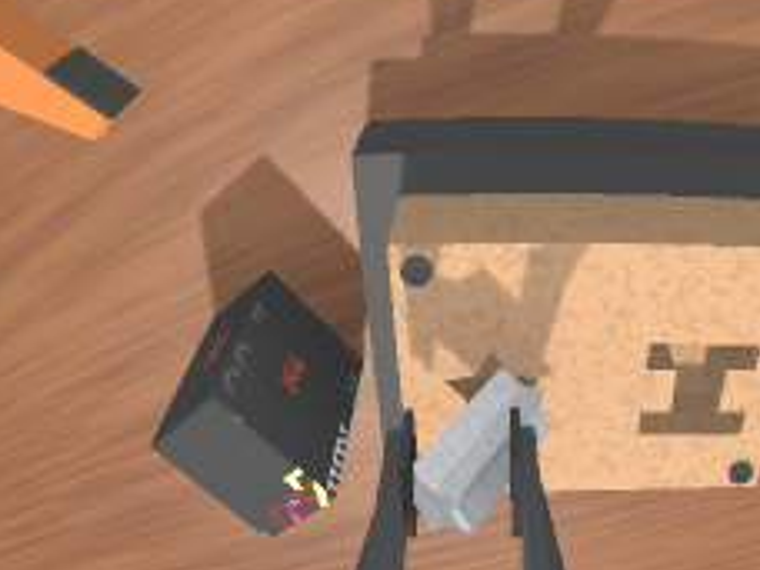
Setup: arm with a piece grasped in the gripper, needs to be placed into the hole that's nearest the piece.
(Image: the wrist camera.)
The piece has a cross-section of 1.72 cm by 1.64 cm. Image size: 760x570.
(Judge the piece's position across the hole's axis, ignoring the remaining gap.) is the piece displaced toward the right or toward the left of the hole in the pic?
toward the right
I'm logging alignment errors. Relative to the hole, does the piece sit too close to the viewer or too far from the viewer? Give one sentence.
It sits too close to the viewer.
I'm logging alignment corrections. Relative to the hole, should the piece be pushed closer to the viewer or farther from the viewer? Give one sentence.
It should be pushed farther from the viewer.
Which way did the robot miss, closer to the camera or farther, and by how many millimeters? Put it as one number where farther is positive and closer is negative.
-2.8 mm
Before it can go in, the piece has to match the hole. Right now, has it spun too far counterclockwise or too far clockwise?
counterclockwise
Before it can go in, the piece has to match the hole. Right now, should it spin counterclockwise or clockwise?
clockwise
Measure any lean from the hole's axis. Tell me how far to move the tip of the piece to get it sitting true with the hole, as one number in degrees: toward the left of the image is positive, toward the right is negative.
30°
